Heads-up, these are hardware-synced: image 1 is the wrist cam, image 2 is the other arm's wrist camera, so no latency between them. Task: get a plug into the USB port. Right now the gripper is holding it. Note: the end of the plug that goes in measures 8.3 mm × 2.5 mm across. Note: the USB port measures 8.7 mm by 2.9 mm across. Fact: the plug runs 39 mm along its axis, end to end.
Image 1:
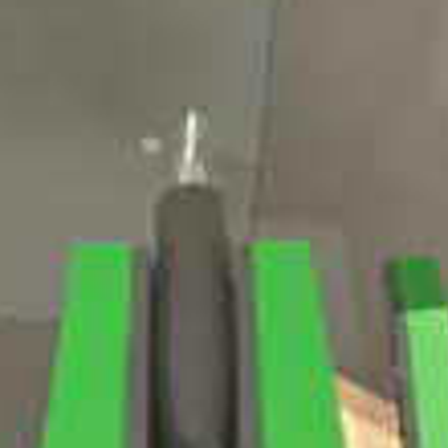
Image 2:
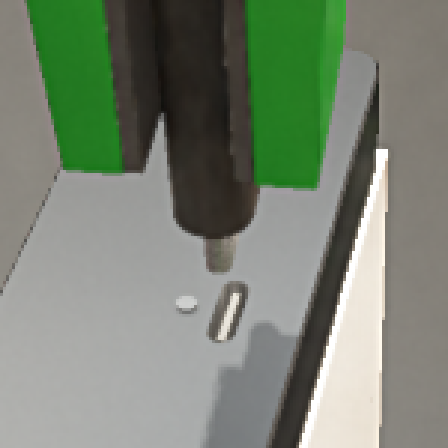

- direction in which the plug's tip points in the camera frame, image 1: [-0.04, -0.43, 0.90]

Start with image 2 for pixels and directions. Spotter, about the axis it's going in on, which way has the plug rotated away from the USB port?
Counterclockwise
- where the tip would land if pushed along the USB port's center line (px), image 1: x=190, y=144
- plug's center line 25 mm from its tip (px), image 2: x=208, y=36

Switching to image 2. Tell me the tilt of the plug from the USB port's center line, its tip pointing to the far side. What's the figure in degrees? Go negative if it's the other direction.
1

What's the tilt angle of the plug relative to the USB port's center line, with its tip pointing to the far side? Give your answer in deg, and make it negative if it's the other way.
1
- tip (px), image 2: x=224, y=244
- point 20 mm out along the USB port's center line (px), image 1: x=192, y=259
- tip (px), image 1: x=191, y=194
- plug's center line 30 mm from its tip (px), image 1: x=194, y=399
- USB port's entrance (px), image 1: x=190, y=144

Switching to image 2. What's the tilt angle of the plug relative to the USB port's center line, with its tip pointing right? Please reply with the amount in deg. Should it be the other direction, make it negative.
0
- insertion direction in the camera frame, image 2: [-0.04, 0.71, 0.70]
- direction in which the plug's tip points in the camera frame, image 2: [-0.03, 0.70, 0.71]
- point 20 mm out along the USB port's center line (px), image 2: x=218, y=160
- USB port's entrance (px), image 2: x=228, y=311

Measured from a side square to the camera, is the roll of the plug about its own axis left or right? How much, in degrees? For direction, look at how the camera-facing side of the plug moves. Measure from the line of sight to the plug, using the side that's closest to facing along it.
left, 12°
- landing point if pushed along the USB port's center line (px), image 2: x=228, y=311
